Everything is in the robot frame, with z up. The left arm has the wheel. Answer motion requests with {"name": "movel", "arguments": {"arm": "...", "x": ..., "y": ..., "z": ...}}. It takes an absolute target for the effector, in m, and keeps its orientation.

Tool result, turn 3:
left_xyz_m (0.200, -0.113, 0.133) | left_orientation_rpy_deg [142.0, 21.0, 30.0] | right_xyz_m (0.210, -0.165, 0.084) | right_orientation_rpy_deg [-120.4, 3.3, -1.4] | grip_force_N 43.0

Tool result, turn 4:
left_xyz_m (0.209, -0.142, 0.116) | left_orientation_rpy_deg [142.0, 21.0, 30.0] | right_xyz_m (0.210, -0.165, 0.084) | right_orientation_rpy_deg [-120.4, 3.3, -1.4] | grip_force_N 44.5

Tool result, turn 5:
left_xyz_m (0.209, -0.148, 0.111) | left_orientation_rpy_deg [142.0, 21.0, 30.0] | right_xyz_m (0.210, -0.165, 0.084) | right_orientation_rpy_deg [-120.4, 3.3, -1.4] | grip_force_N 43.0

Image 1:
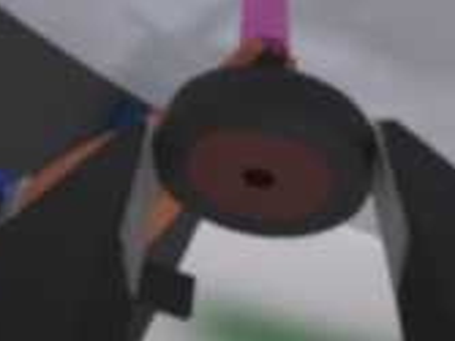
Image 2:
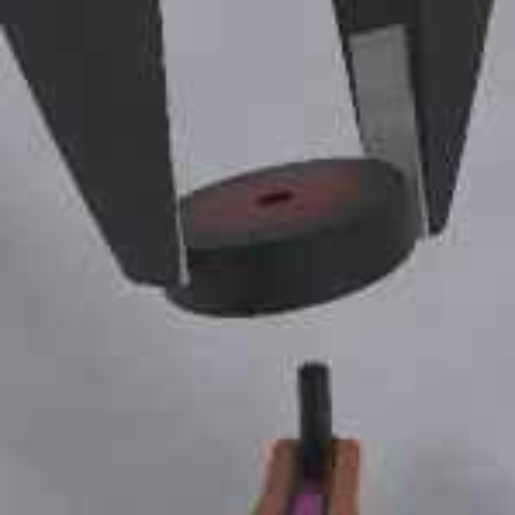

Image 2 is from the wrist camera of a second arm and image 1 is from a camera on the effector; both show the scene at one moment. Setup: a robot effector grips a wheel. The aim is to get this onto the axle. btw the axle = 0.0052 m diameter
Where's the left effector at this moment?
(0.209, -0.148, 0.111)
